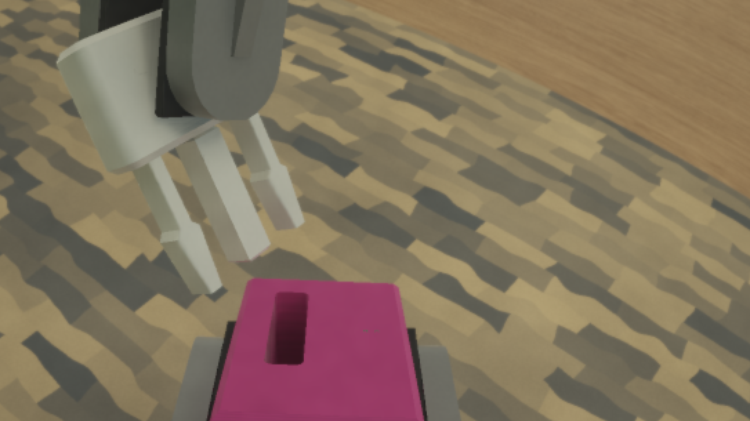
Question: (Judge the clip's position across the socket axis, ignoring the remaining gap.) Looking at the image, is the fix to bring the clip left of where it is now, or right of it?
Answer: The fix is to bring it right.
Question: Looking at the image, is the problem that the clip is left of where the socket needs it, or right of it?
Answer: It's left of it.
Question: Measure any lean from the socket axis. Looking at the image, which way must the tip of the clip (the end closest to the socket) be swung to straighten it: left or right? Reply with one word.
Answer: left
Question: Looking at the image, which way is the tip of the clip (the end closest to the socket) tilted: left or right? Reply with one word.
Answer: right
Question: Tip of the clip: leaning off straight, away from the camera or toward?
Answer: Toward
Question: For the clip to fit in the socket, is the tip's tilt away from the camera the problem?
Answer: No
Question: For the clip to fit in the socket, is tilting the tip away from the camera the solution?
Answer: Yes
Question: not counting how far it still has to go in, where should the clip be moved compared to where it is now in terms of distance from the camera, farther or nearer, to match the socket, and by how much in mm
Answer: farther, 4 mm
